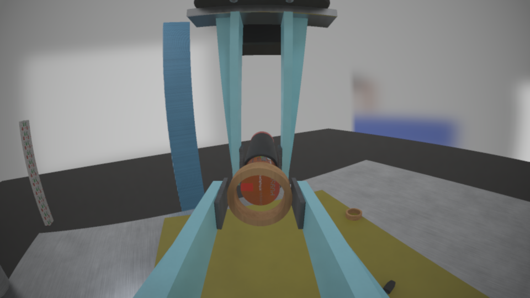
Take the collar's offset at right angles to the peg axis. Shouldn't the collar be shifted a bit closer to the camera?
No

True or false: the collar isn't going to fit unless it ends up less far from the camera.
False
